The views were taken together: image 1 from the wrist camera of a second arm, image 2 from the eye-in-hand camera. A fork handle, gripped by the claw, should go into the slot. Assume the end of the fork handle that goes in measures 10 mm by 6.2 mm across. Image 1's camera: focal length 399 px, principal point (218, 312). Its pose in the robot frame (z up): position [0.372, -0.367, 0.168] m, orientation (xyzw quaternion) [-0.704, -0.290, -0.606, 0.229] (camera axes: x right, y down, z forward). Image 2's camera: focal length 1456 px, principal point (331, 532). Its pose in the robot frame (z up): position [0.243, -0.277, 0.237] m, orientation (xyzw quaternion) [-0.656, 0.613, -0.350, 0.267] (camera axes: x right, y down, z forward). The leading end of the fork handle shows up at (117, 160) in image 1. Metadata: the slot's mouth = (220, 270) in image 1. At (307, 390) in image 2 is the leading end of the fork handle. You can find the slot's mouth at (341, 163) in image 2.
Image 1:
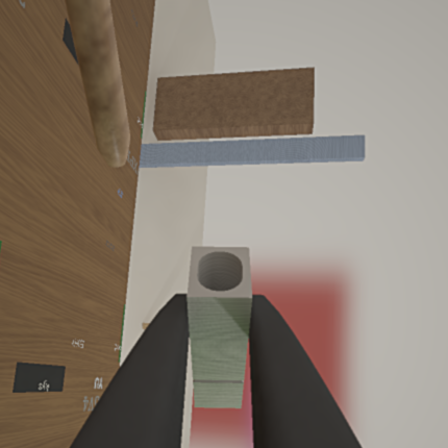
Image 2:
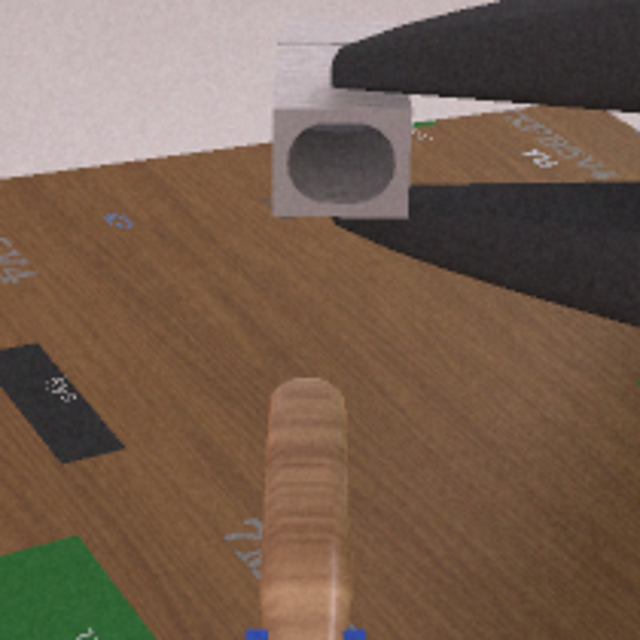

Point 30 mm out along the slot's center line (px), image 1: (221, 158)
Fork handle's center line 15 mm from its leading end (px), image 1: (103, 84)
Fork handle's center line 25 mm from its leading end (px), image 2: (306, 483)
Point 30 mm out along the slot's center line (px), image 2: (345, 239)
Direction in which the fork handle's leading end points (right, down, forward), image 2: [-0.01, -0.53, 0.85]
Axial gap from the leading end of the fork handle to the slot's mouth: 26.8 mm
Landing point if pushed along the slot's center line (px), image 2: (307, 310)
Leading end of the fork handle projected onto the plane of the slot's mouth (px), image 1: (135, 257)

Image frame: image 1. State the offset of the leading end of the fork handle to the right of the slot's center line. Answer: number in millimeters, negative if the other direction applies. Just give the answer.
-21.7

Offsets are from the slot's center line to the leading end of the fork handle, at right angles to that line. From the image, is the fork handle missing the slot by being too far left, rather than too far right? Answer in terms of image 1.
Yes

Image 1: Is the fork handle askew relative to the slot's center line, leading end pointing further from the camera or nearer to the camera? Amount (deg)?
0°

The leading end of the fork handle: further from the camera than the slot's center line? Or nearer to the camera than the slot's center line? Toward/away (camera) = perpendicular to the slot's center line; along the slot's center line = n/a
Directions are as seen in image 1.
Further

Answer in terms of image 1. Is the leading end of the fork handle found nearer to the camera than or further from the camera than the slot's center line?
Further
